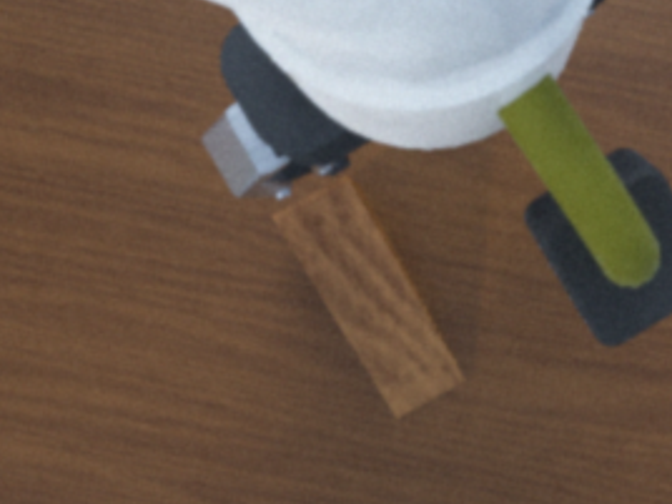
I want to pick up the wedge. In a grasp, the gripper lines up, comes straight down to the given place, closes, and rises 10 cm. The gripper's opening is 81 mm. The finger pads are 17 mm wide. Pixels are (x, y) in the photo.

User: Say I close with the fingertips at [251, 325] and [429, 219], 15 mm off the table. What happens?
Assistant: It's held firmly, and lifts cleanly.
